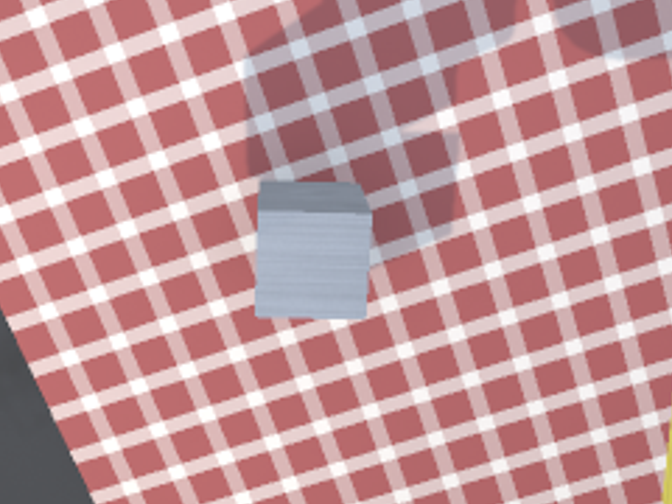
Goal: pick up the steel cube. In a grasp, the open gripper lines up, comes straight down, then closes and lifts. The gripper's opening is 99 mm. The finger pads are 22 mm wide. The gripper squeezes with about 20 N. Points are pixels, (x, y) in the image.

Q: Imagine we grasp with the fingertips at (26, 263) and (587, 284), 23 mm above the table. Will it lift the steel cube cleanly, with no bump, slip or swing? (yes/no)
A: no
